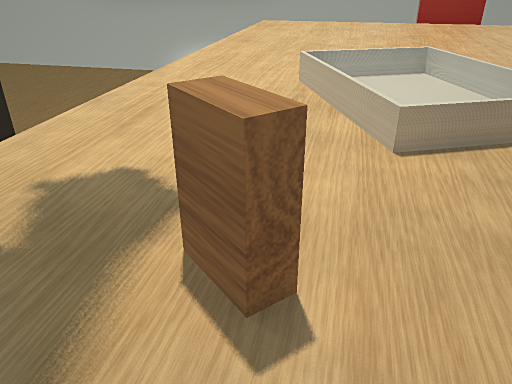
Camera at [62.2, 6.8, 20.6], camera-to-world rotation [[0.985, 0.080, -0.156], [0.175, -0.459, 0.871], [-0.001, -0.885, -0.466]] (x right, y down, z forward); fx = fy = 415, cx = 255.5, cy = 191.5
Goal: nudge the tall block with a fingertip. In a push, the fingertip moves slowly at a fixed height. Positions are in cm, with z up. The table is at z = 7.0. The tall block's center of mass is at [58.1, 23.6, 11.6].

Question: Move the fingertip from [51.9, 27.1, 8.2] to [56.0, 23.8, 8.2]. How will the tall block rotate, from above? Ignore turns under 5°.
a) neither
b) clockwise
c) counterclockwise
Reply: c
